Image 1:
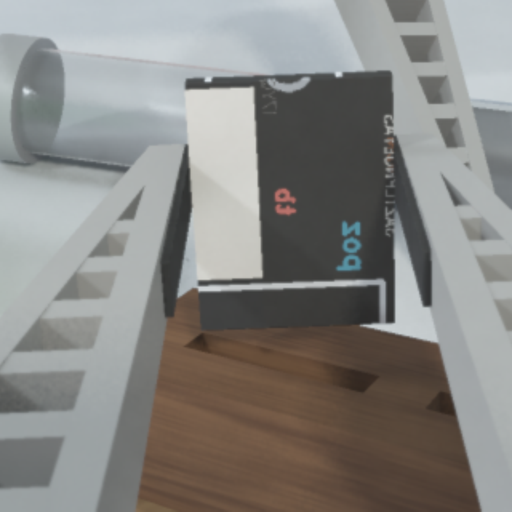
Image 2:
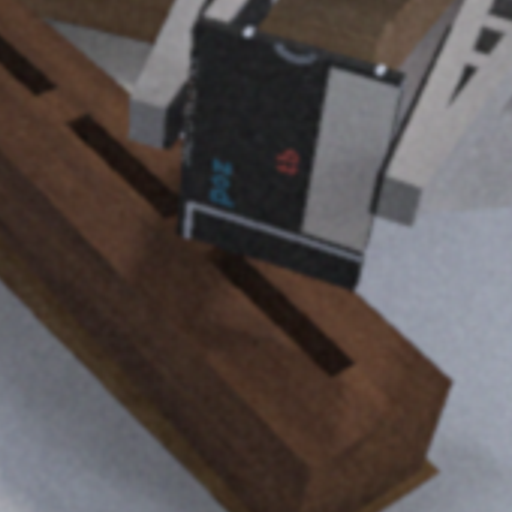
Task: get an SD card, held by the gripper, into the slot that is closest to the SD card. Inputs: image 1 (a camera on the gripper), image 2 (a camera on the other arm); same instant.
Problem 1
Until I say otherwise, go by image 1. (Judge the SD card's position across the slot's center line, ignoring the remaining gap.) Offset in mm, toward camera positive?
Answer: 1.7 mm
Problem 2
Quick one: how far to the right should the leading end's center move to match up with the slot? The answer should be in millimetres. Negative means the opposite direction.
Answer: -2.6
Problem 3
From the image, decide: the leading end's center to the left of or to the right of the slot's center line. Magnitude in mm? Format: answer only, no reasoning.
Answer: 2.6 mm right
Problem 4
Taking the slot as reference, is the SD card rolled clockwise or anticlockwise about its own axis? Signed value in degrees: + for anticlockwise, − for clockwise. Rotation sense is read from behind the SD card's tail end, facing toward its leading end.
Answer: 30.9
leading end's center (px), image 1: [297, 323]
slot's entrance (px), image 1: [278, 361]
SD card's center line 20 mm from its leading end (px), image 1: [292, 173]
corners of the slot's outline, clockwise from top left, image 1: [183, 346], [202, 332], [380, 376], [363, 393]
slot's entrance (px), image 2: [276, 306]
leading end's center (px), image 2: [266, 258]
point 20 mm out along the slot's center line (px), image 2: [296, 188]
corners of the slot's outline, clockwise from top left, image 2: [200, 253], [227, 241], [357, 363], [330, 378]
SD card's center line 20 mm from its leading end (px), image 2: [285, 132]
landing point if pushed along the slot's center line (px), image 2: [261, 291]
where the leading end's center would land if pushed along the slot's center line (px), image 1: [299, 366]
